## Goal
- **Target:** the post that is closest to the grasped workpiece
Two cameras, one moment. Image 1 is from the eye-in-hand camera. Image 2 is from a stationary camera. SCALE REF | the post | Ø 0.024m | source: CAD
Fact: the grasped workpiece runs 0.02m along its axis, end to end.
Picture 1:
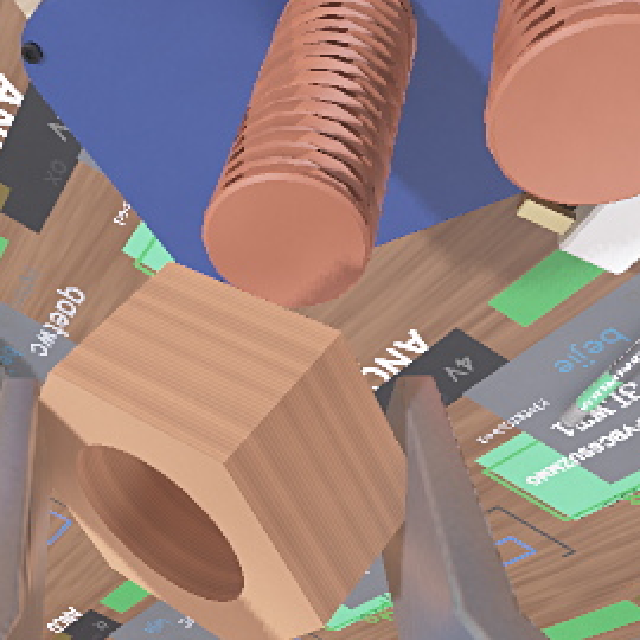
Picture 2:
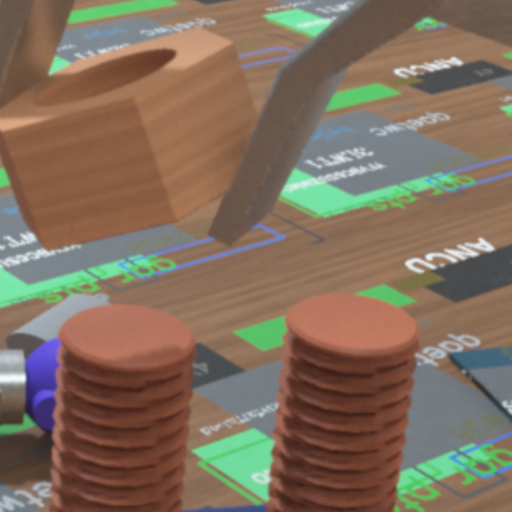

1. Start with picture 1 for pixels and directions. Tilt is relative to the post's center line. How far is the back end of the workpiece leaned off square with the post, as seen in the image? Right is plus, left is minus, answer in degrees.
-23°
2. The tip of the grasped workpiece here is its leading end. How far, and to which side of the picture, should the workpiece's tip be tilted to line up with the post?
23° to the left
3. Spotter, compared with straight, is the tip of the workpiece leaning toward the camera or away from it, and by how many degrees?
Toward the camera, 6°
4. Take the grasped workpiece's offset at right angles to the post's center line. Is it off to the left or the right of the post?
right
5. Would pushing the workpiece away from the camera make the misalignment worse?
Yes
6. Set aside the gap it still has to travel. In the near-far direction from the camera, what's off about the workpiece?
It's too far from the camera.
